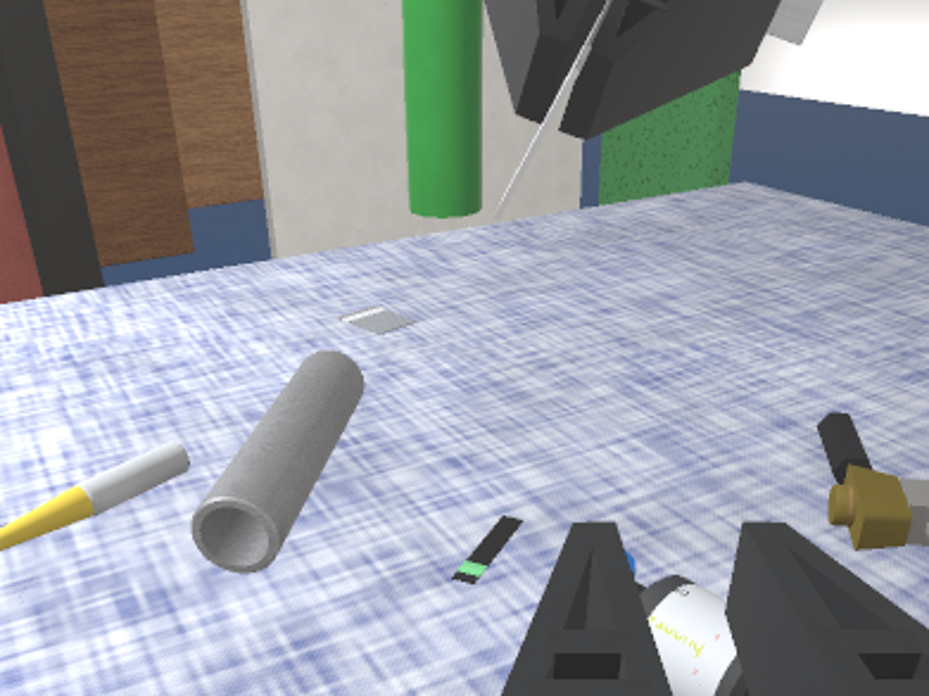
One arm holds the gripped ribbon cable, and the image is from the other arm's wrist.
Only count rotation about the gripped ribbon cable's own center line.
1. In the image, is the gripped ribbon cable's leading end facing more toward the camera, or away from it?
Toward
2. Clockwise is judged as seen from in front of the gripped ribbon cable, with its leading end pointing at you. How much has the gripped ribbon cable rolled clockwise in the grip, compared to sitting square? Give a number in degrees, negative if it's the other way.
10
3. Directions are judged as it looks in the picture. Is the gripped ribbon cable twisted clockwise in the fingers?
Yes
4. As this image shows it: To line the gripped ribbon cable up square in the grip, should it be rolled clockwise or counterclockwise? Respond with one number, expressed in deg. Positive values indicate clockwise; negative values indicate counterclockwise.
-10
